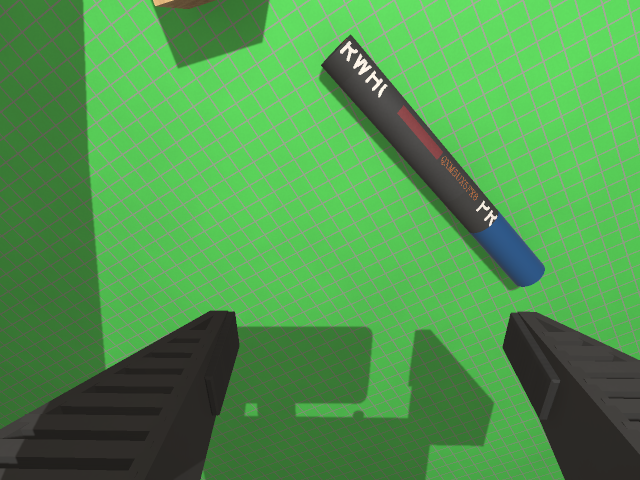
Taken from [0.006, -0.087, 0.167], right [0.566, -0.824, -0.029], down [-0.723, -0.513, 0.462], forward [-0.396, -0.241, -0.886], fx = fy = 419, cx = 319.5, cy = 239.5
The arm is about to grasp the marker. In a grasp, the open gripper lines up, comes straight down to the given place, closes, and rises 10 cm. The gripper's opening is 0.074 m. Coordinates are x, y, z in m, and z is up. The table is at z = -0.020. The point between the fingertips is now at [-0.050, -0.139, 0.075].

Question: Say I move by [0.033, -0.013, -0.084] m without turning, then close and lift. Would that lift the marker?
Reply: No.

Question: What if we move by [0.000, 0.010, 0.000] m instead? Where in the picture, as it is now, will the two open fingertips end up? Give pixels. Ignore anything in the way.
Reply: [205, 310] and [478, 312]

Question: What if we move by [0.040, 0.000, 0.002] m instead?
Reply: [318, 227] and [637, 226]

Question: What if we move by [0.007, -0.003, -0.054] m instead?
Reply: [281, 231] and [473, 230]

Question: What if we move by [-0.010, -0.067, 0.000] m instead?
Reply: [400, 443] and [630, 446]

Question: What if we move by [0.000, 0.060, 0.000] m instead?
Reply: [23, 214] and [324, 213]

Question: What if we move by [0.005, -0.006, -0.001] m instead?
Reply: [265, 324] and [532, 326]

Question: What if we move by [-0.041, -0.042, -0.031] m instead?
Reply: [293, 389] and [477, 391]

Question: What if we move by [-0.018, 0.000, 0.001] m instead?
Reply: [207, 368] and [461, 370]
